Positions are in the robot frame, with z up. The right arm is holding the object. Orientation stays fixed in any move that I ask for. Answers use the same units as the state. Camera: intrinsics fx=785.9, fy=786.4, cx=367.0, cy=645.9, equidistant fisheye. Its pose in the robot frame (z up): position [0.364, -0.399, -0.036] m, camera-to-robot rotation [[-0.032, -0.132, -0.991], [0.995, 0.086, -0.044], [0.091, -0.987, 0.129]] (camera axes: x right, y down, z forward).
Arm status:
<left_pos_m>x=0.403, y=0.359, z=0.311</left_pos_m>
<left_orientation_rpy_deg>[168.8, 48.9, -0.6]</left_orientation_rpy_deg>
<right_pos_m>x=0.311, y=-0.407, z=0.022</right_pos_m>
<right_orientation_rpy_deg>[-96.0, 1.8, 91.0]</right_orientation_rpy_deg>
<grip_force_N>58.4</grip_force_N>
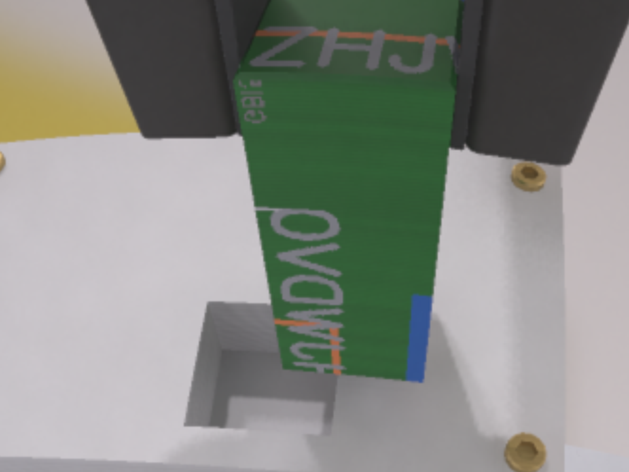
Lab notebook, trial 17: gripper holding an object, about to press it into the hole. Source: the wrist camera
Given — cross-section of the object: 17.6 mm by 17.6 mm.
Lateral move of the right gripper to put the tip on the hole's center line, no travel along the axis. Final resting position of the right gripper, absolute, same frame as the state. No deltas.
x=0.312, y=-0.419, z=0.017
